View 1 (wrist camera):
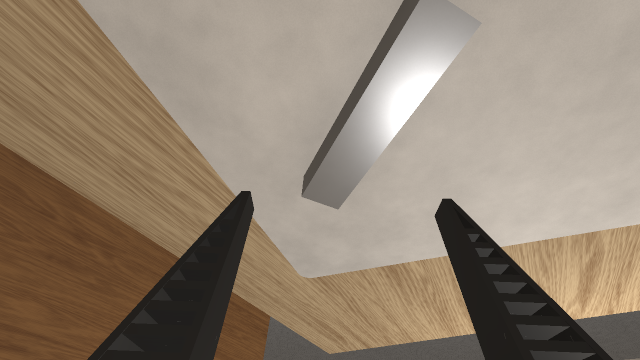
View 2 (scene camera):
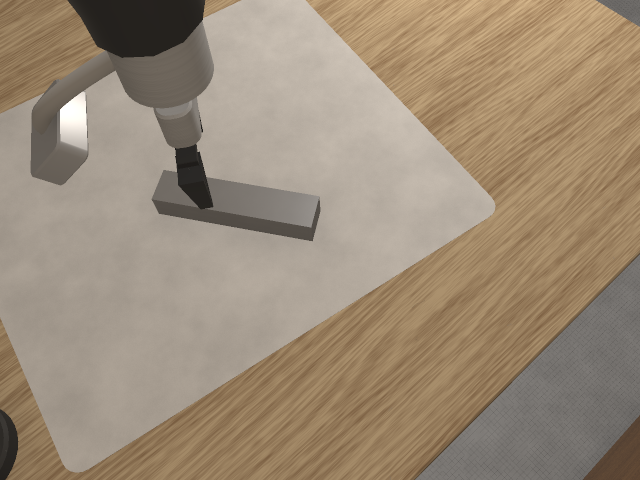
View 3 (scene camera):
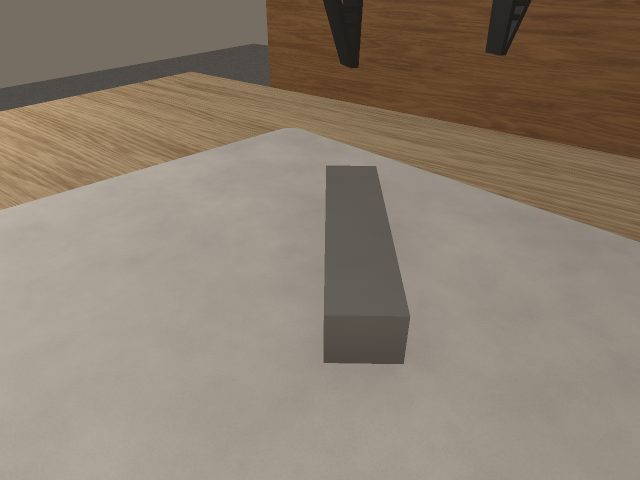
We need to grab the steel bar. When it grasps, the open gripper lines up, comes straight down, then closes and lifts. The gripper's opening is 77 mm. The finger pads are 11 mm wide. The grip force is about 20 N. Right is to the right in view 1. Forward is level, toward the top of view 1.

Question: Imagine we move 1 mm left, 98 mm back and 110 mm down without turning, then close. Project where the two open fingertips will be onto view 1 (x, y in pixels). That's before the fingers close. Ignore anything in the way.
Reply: (293, 190) and (372, 193)

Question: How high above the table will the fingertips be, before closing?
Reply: 10 mm

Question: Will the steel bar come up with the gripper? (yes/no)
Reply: no

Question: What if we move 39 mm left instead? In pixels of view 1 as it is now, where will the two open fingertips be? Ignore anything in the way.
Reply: (160, 198) and (344, 205)
